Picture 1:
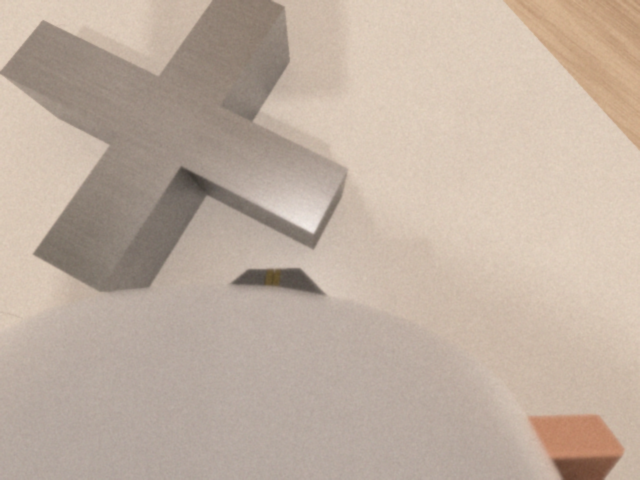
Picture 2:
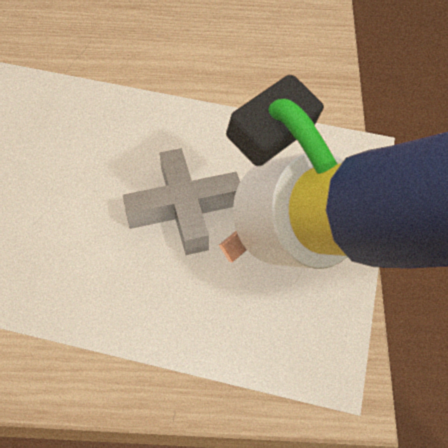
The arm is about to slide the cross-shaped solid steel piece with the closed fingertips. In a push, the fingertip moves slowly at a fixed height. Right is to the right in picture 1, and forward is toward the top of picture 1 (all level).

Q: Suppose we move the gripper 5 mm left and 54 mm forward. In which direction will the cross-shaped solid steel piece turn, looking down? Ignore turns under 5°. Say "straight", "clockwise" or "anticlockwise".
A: anticlockwise
